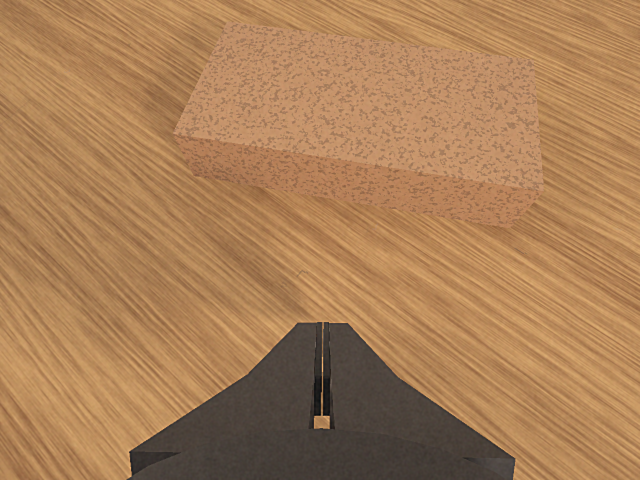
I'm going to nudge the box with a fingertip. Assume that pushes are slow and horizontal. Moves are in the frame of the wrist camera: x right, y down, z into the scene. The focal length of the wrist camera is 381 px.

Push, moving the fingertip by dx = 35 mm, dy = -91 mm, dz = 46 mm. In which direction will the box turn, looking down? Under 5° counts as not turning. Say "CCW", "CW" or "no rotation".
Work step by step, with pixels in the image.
The push goes from (322, 337) to (403, 97).
In the image, it goes mostly up.
The center of mass is at (360, 118).
The push's line passes right of the center of mass.
Pushing up, right of the center of mass, turns it counterclockwise.
Answer: CCW

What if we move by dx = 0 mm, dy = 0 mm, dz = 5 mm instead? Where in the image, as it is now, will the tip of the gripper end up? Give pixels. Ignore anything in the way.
(322, 333)
